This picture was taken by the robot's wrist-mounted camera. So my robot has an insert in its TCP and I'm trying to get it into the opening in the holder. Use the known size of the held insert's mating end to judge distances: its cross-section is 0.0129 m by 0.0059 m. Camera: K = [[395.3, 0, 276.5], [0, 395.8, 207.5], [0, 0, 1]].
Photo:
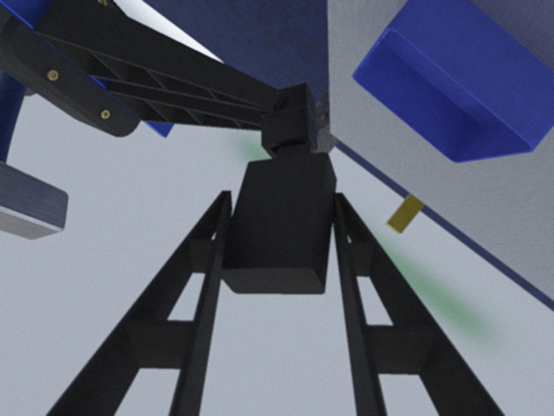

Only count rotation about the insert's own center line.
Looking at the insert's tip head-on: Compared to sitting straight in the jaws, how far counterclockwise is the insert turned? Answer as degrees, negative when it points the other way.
-19
